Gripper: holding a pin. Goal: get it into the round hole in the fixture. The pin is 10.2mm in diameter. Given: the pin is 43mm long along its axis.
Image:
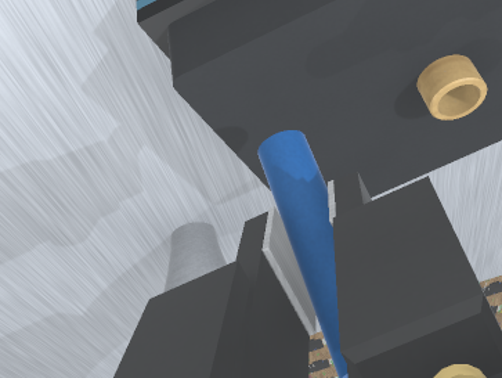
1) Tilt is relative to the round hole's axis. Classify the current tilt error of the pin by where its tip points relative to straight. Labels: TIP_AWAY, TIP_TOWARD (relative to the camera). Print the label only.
TIP_TOWARD
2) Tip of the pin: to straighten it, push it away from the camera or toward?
Away
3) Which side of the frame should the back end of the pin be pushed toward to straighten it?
Left
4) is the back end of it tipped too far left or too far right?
right
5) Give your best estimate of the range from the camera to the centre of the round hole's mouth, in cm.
13.6 cm
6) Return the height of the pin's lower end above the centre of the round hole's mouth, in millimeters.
6.5 mm
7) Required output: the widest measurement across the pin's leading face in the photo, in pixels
50 px
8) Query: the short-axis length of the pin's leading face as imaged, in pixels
25 px
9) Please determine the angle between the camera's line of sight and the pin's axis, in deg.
60 deg
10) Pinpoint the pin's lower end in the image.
(281, 145)
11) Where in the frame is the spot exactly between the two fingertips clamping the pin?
(321, 232)
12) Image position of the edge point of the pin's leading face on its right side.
(304, 134)
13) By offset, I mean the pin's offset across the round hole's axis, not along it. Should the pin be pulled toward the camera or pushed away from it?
pushed
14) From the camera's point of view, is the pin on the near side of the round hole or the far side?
The near side.
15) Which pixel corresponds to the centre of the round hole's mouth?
(459, 100)
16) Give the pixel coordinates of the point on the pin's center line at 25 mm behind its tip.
(327, 260)
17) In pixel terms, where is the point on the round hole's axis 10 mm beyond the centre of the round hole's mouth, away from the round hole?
(478, 134)
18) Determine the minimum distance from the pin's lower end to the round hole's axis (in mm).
43.2 mm
